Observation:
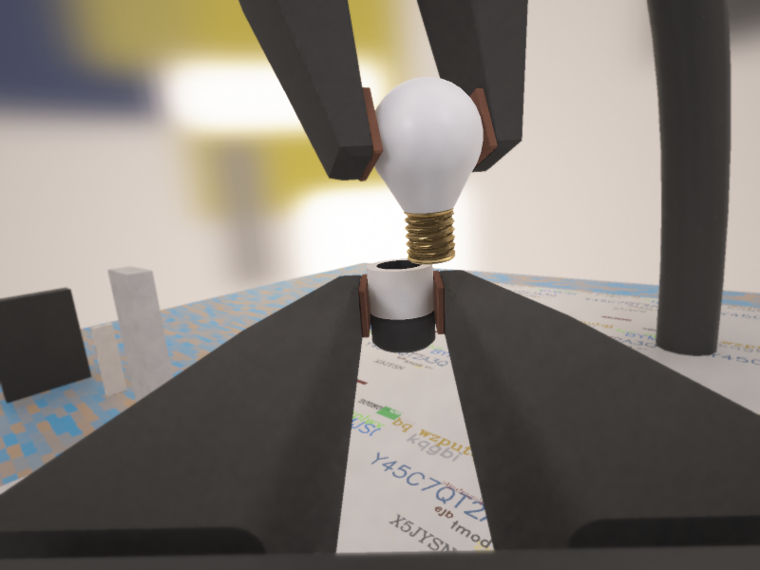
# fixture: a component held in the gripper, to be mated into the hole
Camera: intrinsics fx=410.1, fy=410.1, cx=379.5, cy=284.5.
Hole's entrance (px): (399, 264)
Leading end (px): (431, 257)
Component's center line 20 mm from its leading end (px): (427, 185)
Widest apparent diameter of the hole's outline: 46 px
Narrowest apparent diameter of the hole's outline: 9 px
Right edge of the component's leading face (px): (455, 255)
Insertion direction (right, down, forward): [0.07, 0.97, 0.24]
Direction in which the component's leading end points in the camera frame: [0.10, 0.93, 0.35]
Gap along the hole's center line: 4 mm
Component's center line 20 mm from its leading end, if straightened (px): (428, 184)
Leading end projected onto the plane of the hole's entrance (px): (431, 273)
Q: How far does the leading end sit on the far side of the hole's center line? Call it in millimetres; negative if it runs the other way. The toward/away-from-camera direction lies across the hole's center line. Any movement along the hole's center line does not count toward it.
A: -15
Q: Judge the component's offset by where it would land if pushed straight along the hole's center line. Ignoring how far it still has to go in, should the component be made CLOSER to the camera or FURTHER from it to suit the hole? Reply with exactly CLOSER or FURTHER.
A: FURTHER
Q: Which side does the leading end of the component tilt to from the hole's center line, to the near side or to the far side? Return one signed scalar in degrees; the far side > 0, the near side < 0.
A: +7
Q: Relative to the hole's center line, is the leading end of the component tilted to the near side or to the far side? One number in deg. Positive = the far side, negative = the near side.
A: +7
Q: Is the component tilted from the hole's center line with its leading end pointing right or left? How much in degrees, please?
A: 1° right
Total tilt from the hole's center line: 7°
